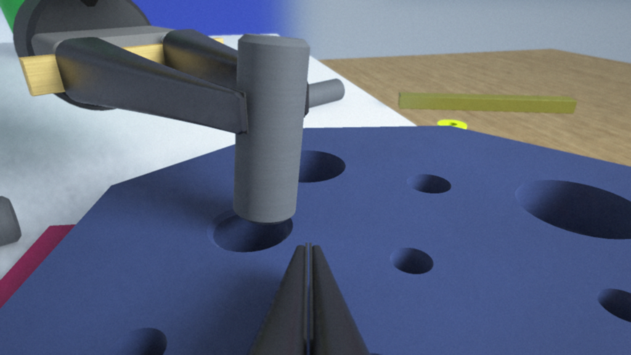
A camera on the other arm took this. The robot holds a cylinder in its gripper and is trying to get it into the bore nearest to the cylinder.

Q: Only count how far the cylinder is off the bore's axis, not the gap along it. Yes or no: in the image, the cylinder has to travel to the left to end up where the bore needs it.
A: Yes
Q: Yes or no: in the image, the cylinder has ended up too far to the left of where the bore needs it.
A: No
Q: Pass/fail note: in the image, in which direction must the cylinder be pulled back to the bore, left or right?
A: Left
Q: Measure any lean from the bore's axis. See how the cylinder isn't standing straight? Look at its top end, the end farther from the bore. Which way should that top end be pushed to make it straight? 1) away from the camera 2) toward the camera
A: 2
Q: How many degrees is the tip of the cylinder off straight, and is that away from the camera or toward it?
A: 4°, toward the camera
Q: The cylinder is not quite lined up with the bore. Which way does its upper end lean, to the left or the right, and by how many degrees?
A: To the right, 6°
